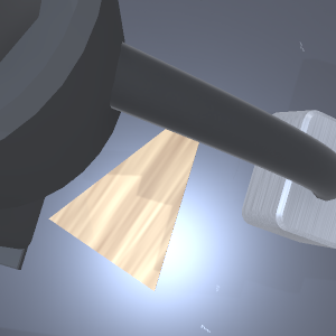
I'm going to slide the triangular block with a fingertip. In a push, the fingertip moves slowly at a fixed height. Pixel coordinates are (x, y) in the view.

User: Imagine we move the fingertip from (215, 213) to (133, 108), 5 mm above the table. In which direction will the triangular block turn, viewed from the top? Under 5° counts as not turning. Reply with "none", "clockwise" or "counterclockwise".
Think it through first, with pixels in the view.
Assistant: In the view, it goes mostly up.
The center of mass is at (140, 204).
The push's line passes right of the center of mass.
Pushing up, right of the center of mass, turns it counterclockwise.
Answer: counterclockwise
